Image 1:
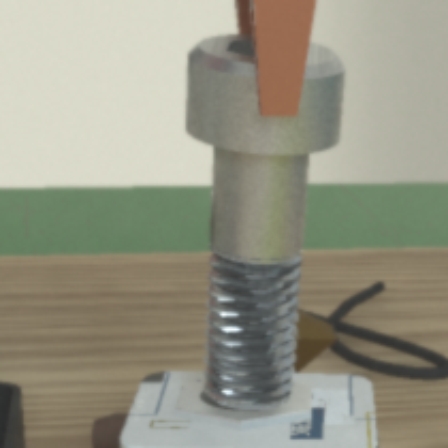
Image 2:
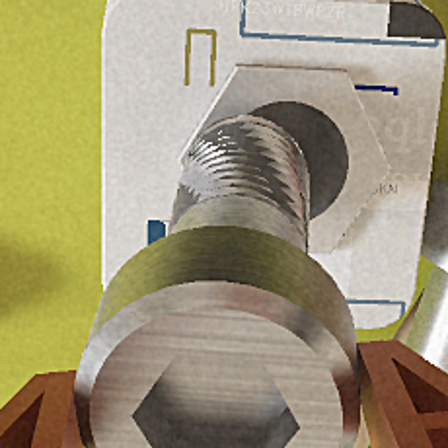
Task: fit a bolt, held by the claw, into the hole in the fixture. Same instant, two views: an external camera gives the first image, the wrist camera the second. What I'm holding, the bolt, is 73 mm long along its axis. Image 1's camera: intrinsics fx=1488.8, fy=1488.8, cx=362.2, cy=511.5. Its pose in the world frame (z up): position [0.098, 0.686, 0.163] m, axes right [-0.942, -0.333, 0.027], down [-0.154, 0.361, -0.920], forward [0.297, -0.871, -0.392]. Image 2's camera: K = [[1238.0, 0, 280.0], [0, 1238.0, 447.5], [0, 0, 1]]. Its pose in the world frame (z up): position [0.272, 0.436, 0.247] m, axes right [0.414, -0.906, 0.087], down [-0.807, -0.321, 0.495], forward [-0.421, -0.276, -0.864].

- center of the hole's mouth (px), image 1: [245, 395]
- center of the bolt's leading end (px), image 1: [247, 392]
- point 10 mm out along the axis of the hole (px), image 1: [244, 352]
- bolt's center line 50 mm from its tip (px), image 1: [260, 167]
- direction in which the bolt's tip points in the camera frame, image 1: [-0.09, 0.87, 0.48]
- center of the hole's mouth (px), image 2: [285, 165]
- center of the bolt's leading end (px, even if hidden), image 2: [246, 175]
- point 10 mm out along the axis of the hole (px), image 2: [291, 184]
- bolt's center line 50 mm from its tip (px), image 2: [228, 321]
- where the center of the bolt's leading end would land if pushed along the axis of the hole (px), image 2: [245, 169]
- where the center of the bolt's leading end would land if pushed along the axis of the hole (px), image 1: [248, 405]

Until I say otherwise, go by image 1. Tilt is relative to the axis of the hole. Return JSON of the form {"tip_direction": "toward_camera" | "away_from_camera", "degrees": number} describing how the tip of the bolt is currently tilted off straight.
{"tip_direction": "away_from_camera", "degrees": 6}

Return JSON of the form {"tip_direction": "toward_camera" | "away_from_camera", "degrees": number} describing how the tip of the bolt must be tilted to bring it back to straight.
{"tip_direction": "toward_camera", "degrees": 6}

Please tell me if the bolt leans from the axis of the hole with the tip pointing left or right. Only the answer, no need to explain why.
left

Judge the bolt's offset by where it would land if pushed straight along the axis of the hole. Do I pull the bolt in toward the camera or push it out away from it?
Push it out away from the camera, 6 mm.

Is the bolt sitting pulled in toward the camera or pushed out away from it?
Pulled in toward the camera, 6 mm.
